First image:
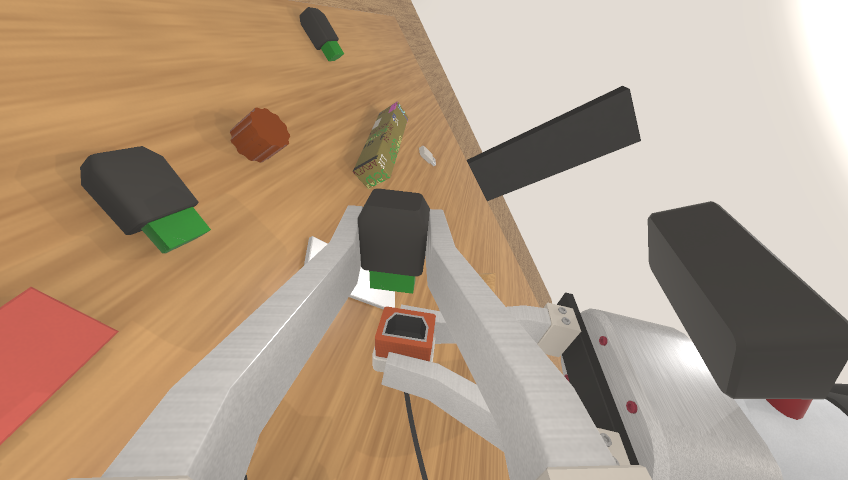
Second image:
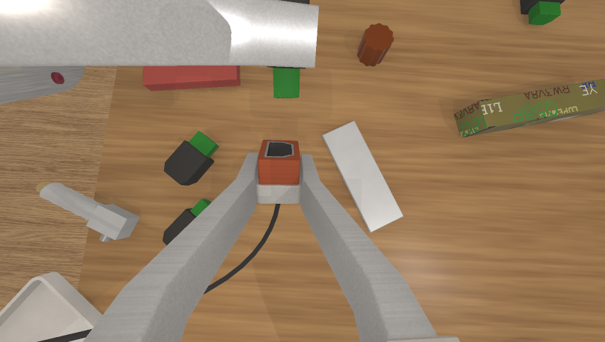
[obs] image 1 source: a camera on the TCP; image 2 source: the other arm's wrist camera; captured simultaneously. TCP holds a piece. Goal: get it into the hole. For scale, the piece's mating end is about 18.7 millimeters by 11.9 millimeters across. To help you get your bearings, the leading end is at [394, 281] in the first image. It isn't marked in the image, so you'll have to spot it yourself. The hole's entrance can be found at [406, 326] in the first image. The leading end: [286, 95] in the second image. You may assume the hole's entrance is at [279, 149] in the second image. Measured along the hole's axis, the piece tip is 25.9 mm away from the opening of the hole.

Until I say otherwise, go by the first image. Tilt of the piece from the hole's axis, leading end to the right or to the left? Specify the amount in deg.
0°

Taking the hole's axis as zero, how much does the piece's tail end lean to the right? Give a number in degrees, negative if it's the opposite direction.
0

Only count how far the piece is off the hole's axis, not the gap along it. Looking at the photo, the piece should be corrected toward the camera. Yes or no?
Yes

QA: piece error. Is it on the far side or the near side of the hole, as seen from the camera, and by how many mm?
Far side, 3.8 mm

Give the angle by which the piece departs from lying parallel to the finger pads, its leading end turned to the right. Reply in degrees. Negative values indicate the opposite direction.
0

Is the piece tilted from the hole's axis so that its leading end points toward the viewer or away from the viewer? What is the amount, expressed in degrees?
1° away

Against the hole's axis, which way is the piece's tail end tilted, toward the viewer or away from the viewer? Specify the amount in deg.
1° toward
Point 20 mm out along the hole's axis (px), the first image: [408, 297]
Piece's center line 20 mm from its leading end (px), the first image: [394, 246]
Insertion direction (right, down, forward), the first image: [-0.08, 0.81, 0.58]
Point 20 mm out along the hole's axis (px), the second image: [280, 110]
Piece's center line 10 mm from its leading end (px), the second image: [286, 73]
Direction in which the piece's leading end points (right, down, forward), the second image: [-0.03, 0.88, 0.47]
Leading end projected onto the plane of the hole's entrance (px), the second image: [285, 144]
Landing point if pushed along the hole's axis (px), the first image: [393, 319]
